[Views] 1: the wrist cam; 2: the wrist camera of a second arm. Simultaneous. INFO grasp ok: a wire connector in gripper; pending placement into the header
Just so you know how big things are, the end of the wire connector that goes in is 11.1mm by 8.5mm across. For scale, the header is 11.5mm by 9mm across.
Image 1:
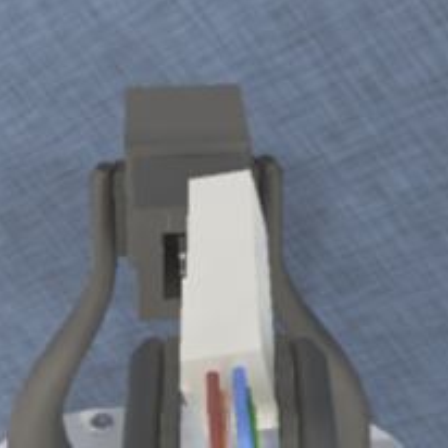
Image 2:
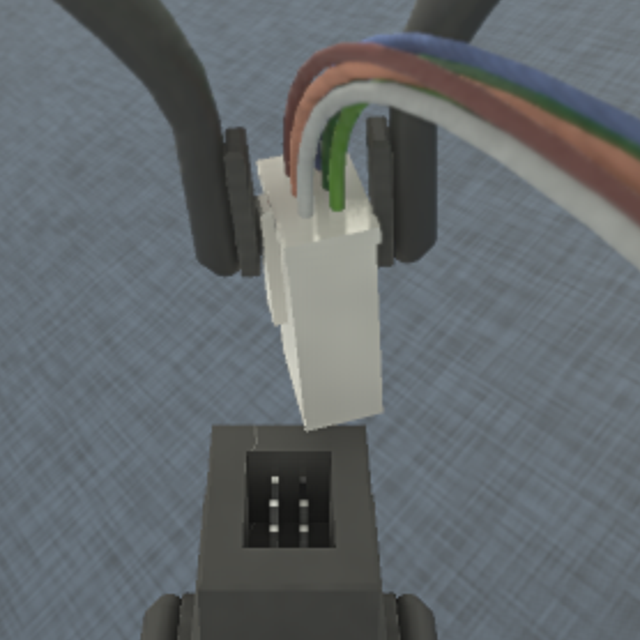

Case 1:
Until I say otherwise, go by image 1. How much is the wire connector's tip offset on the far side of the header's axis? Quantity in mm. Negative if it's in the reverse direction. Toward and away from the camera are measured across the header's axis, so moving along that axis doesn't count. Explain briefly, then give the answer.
Image 1: leading end at [228, 203], header at [193, 265]
Image 2: leading end at [331, 382], header at [288, 497]
Let g be the gap along the axis, d the offset away from image 1's camera, and s the offset to the right in image 1
s ≈ 5.9 mm
In image 1 it looks -7.3 mm out along the axis: 0.65 g + 0.76 d - 0.02 s = -7.3
In image 2 it looks 11.7 mm out along the axis: 0.63 g - 0.77 d + 0.07 s = 11.7
Solving: g = 3.1 mm, d = -12.1 mm
Answer: -12.1
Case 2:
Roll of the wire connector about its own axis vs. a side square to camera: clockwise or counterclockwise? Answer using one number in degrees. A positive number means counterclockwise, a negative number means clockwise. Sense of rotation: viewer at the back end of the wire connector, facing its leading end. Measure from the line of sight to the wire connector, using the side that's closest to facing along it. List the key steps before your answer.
Across its leading end, its midline runs from [198, 208] to [257, 199]
Square to the camera, that would run from [197, 204] to [258, 203]
So it's rolled about 11° counterclockwise
Answer: 11
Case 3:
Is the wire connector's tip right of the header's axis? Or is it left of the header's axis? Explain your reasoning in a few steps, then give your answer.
Leading end at [228, 203], header at [193, 265]
Gap along the axis ≈ 3.1 mm
Pushed straight in, it lands at [226, 189]
Its miss has a component of 40.7 px right
Scale that way ≈ 6.92 px/mm
Offset = 40.7 / 6.92 = 5.9 mm
Answer: right
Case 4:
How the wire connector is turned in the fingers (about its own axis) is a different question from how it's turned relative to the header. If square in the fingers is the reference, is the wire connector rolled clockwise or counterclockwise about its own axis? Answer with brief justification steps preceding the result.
Across its leading end, its midline runs from [198, 208] to [257, 199]
Square in the fingers, that would run from [197, 204] to [258, 203]
So it's rolled about 11° counterclockwise
Answer: counterclockwise
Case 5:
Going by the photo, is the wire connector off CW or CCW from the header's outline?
It's off 12° CCW.
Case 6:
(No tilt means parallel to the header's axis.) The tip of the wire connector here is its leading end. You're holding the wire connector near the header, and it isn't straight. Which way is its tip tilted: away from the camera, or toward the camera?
toward
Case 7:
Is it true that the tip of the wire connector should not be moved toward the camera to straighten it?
Yes
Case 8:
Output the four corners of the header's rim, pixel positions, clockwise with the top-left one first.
[162, 233], [224, 230], [224, 296], [163, 299]
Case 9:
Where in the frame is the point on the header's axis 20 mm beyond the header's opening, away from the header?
[203, 378]
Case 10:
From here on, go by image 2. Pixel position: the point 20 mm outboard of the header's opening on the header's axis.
[288, 348]
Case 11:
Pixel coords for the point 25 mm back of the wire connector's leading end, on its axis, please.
[317, 217]
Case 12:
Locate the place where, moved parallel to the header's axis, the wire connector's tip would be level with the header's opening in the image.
[331, 402]
